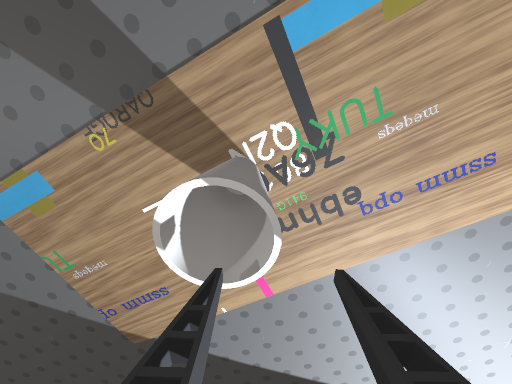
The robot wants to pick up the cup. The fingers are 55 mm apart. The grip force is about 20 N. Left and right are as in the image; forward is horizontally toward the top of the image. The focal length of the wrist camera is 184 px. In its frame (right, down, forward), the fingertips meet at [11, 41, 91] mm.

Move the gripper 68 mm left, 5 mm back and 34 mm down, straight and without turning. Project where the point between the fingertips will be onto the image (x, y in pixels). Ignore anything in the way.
[173, 241]

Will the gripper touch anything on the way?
Yes

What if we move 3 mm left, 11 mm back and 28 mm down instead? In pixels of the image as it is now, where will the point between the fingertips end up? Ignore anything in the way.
[269, 255]

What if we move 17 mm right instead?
[312, 275]

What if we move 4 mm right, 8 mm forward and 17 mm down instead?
[282, 240]

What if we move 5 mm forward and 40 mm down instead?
[272, 224]

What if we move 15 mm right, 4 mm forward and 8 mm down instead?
[305, 257]

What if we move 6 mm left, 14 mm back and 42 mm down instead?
[263, 246]

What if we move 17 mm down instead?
[275, 252]

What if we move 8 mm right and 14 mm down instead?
[290, 256]
